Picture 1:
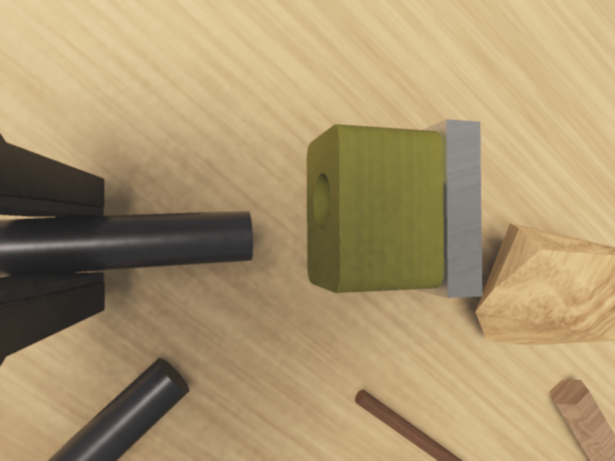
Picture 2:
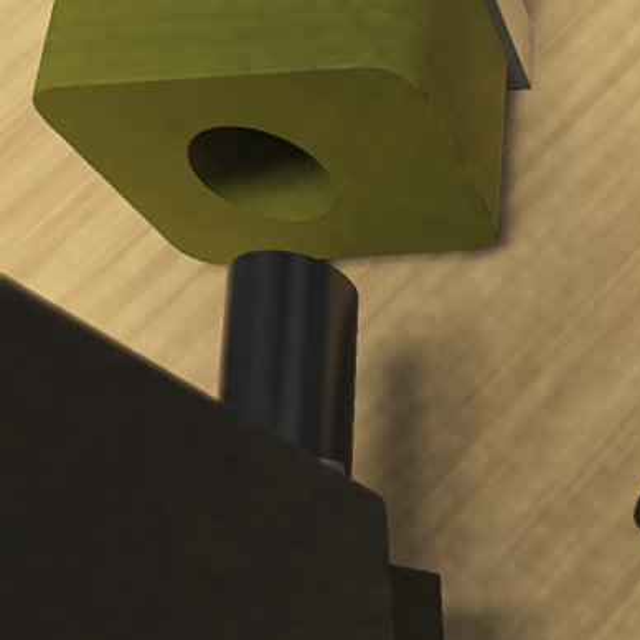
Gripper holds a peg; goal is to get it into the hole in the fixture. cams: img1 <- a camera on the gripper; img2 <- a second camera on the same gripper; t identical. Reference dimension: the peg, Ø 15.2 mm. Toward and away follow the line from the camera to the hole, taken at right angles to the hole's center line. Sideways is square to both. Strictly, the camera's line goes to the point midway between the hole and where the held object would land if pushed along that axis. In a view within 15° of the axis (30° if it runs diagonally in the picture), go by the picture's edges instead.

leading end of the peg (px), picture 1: (249, 235)
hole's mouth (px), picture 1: (321, 201)
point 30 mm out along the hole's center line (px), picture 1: (230, 199)
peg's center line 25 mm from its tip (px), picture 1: (162, 240)
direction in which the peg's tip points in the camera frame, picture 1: [0.97, -0.05, 0.25]
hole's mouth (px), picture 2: (263, 176)
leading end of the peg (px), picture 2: (294, 287)
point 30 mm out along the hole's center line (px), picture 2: (238, 356)
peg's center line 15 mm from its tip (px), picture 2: (288, 389)
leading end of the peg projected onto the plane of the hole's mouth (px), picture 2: (313, 132)
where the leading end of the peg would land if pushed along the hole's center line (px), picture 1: (328, 235)

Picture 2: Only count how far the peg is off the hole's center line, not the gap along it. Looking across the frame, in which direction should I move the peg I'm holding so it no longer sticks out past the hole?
To the left.

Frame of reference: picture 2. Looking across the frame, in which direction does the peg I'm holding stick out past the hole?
To the right.

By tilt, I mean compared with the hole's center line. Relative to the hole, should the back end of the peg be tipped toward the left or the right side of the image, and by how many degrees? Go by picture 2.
Toward the left side, 3 degrees

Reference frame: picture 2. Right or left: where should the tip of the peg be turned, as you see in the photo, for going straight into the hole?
right

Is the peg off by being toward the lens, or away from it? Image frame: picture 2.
Toward the lens, 12.4 mm.

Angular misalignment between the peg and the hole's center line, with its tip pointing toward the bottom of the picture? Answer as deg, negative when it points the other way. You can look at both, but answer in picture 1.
-3

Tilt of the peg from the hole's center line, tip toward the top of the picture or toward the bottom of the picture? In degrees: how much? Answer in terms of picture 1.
up, 3°
